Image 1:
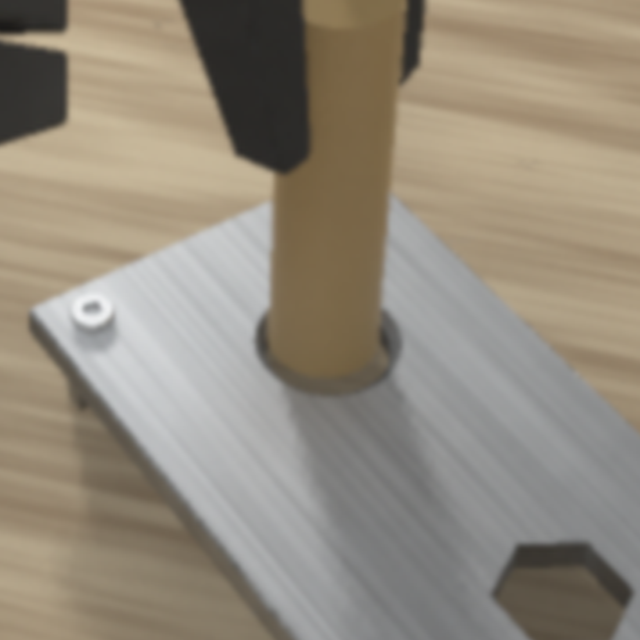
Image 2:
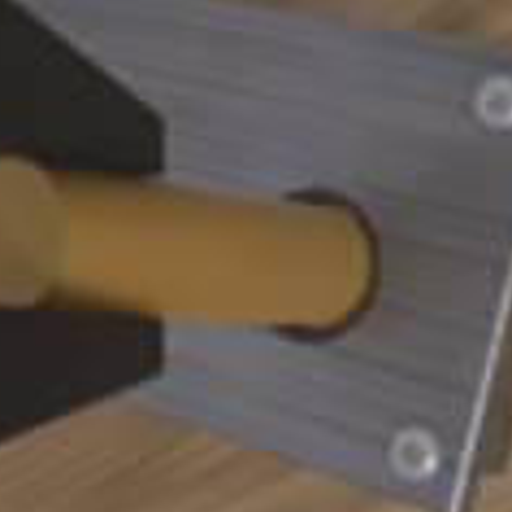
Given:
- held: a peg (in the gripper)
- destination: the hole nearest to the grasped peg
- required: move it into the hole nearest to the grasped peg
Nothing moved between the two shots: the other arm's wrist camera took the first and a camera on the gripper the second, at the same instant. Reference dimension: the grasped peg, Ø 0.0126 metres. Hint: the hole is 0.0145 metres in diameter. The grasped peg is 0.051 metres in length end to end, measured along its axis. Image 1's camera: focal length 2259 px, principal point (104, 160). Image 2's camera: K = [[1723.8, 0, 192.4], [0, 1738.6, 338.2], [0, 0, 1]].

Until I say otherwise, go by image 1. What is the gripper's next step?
It's lined up and straight, so slide it straight in.
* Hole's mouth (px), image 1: (328, 340)
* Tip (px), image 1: (323, 336)
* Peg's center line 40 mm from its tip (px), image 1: (337, 72)
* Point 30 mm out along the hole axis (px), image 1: (339, 148)
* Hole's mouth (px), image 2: (310, 265)
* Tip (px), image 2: (316, 265)
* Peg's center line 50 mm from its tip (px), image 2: (14, 236)
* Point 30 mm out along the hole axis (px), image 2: (148, 249)
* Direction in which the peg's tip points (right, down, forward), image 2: [0.56, 0.01, 0.83]
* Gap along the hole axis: 0.2 mm
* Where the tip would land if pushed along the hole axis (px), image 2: (316, 265)
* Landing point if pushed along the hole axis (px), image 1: (323, 337)
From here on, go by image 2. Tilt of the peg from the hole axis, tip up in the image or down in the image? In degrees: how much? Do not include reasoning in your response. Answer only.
0 degrees
